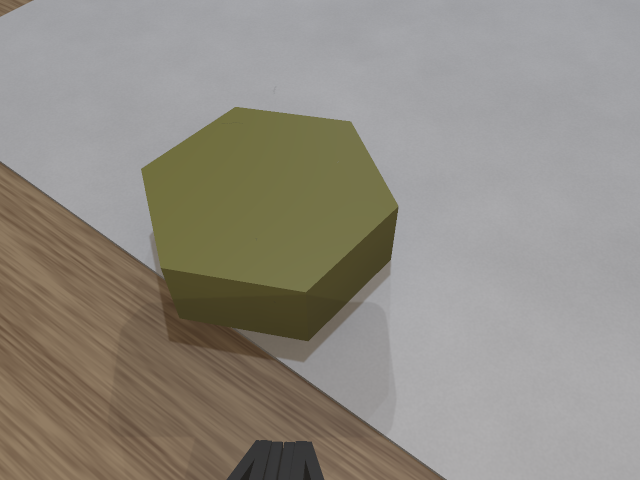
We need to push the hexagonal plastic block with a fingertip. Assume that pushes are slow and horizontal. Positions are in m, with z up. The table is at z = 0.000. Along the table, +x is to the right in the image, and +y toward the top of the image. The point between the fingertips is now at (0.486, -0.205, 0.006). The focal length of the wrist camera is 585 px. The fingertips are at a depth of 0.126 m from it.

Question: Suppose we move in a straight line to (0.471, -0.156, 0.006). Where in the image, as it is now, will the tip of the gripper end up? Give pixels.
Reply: (232, 274)

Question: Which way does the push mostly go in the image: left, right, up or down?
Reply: up

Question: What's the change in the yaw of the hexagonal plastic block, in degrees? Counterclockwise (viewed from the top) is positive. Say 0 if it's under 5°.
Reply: -8

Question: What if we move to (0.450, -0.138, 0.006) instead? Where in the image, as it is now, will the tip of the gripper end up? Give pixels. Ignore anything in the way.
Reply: (164, 223)
